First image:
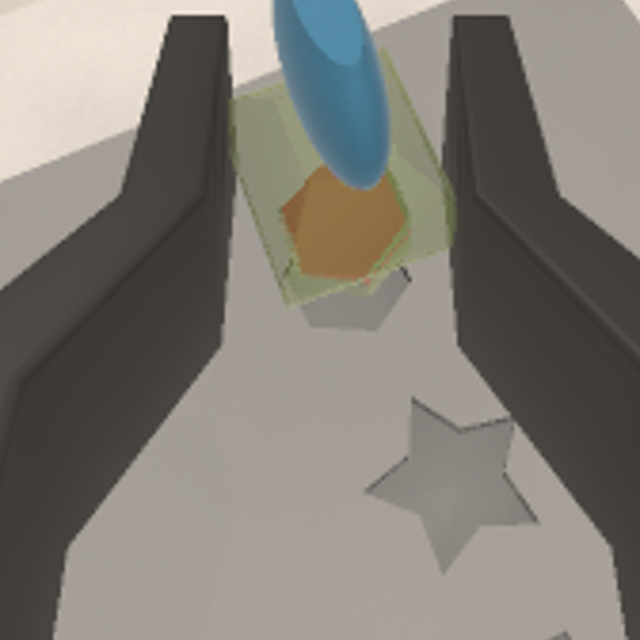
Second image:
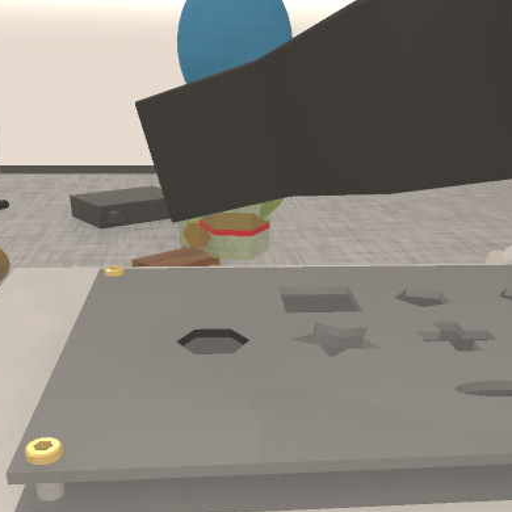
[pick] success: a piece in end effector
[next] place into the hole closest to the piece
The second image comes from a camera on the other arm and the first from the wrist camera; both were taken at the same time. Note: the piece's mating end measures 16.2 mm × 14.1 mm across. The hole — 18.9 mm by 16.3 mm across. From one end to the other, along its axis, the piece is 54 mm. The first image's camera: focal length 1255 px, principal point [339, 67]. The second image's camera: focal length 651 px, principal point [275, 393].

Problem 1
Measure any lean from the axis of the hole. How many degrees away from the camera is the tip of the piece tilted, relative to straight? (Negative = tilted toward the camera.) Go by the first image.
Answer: 2°

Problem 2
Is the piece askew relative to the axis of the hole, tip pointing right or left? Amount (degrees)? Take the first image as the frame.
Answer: 2 degrees right

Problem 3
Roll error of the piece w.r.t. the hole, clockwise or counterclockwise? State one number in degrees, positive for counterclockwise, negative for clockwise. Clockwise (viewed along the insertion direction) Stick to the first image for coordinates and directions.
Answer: -6

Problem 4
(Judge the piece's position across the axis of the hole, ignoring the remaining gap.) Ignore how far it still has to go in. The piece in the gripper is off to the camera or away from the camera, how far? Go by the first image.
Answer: To the camera, 6 mm.

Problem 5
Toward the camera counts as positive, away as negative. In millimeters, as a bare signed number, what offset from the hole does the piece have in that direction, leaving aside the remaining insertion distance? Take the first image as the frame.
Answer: 6
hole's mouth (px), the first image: [347, 275]
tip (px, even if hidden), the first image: [345, 243]
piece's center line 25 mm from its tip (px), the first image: [337, 152]
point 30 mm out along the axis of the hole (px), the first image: [348, 178]
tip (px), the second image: [234, 250]
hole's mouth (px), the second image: [213, 340]
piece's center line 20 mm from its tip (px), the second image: [234, 161]
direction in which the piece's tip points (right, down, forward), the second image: [-0.04, 0.86, 0.51]
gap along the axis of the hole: 24 mm
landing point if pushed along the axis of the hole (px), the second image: [235, 345]
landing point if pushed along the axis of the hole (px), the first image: [344, 316]

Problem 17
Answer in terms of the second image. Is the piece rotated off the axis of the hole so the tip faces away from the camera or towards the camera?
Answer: away
